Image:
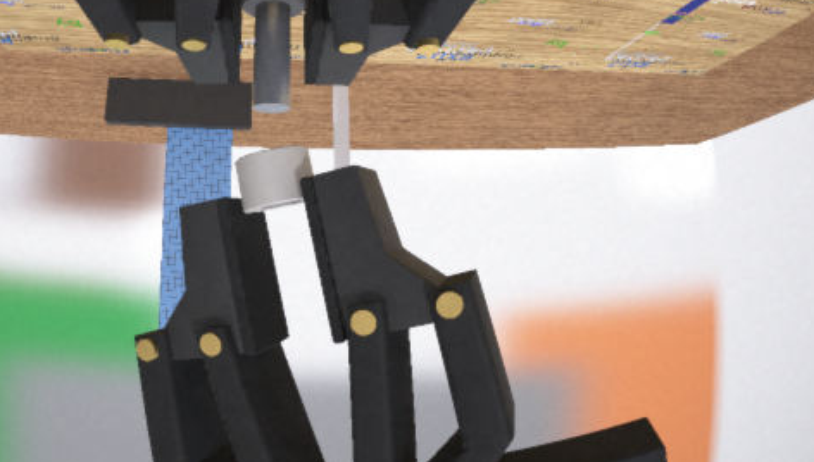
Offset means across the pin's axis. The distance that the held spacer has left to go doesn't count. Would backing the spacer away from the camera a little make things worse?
No
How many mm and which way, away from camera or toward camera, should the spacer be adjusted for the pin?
3.7 mm away from the camera.
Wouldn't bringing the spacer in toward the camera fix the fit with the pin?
No
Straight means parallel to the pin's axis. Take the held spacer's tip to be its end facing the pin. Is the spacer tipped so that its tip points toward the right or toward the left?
Its tip points toward the left.
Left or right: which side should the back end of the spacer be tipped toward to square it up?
Left
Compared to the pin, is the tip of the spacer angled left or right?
Left.
